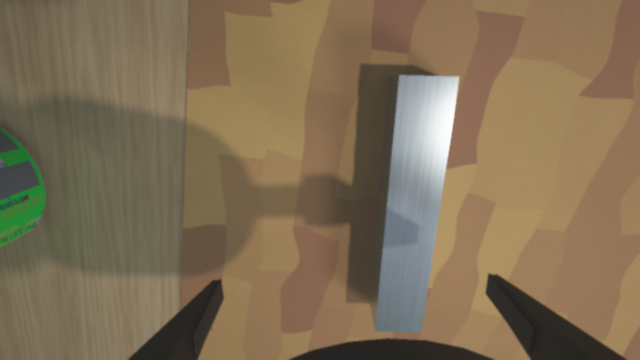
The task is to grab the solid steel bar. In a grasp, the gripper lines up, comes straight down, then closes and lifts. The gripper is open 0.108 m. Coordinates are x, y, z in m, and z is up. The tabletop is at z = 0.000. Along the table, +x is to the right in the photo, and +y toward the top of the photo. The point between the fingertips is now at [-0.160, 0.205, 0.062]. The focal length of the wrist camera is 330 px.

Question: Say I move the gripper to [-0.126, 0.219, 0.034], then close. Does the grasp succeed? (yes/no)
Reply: no

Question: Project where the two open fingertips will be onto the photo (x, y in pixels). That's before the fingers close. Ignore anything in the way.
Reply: [307, 228] and [535, 223]

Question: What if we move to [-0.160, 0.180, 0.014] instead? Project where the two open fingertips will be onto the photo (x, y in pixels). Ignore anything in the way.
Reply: [251, 273] and [440, 269]

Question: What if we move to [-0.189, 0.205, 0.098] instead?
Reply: [99, 357] and [446, 352]

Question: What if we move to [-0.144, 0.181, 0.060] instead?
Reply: [266, 331] and [513, 327]

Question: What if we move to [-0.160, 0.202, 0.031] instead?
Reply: [241, 256] and [456, 251]

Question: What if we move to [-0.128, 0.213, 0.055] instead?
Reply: [302, 261] and [559, 256]

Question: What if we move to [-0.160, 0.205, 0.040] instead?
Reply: [236, 259] and [464, 254]

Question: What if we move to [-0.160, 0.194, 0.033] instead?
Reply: [241, 272] and [455, 268]
